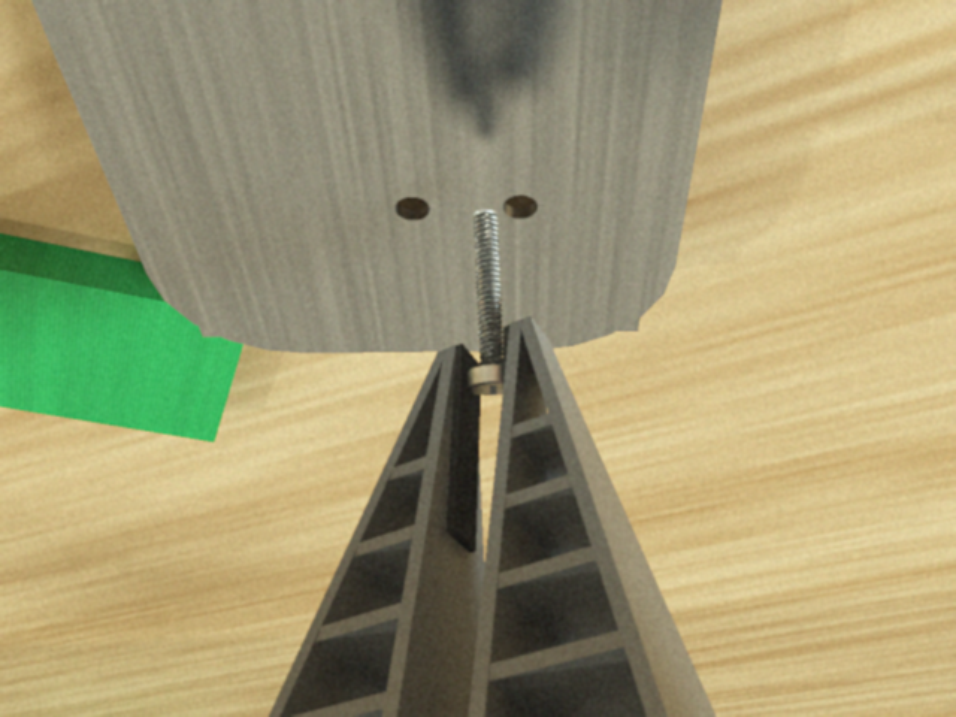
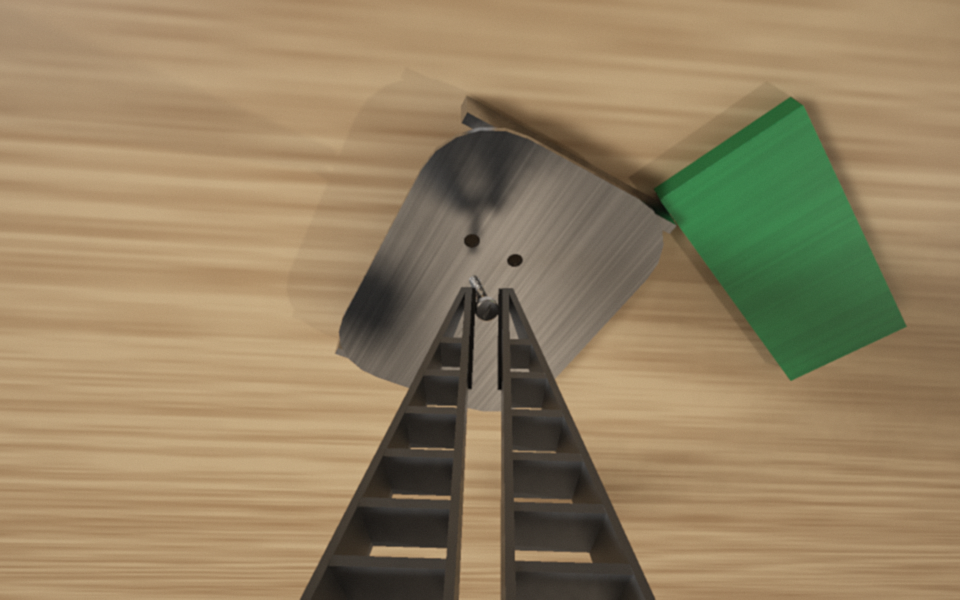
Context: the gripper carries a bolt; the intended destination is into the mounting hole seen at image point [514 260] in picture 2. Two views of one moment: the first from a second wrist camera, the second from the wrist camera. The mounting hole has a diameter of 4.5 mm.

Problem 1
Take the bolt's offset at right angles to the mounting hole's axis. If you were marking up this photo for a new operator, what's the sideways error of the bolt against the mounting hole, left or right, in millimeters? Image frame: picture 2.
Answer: Left, 11.7 mm

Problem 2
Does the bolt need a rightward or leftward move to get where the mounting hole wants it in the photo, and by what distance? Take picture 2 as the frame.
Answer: Rightward, 11.7 mm

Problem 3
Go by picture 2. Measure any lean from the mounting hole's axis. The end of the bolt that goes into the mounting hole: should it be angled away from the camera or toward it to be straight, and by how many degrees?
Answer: Toward the camera, 16°

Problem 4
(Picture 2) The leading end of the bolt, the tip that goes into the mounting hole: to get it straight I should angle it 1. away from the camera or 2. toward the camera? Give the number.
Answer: 2

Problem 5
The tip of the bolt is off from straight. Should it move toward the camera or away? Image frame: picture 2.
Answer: toward

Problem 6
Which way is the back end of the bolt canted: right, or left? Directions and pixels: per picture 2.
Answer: It's canted right.

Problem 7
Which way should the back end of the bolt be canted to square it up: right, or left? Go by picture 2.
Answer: It should be canted left.

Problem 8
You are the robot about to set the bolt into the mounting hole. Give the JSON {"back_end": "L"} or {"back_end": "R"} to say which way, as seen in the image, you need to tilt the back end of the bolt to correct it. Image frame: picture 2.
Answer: {"back_end": "L"}
